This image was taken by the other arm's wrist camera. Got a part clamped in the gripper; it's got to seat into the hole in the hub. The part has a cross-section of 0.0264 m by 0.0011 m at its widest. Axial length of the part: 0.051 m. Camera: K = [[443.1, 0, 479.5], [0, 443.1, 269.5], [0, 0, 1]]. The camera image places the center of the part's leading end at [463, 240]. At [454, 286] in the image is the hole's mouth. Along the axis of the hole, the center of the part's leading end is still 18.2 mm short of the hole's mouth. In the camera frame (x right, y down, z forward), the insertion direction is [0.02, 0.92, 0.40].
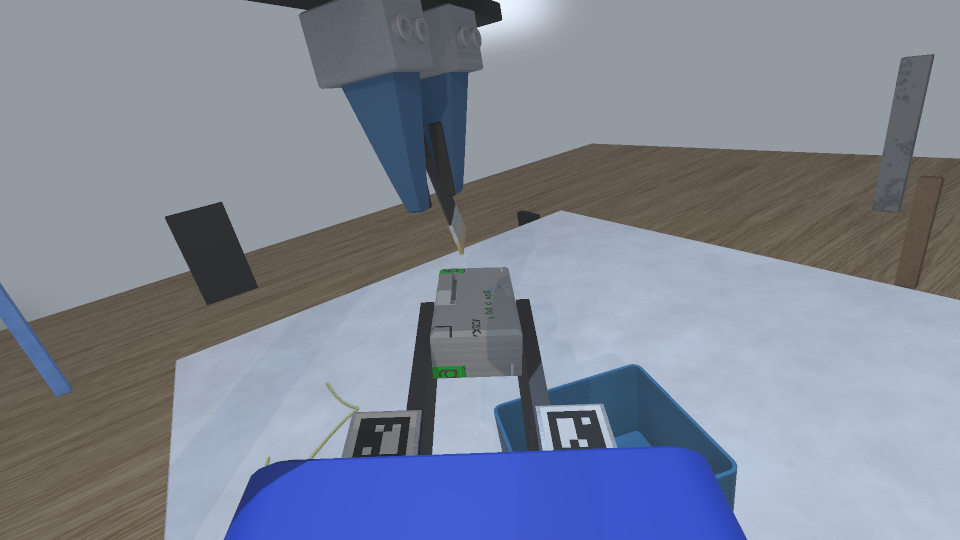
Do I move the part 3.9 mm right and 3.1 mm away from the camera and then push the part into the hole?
No. That move goes the wrong way. Tilt the part's back end 19 degrees right, pivoting on its tip. Shift the part 3.9 mm left and 3.1 mm away from the camera. Then guide it straight in.
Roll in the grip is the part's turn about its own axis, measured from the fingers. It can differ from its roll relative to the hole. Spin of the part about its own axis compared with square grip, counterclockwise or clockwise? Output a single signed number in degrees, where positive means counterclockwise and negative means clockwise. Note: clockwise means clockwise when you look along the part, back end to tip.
23
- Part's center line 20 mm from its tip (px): [441, 185]
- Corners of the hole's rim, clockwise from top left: [453, 271], [457, 271], [455, 303], [450, 303]
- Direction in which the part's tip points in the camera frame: [0.34, 0.87, 0.36]
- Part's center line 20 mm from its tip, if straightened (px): [460, 182]
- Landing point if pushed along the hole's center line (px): [465, 289]
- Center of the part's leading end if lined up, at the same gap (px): [451, 238]
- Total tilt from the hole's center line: 19 degrees
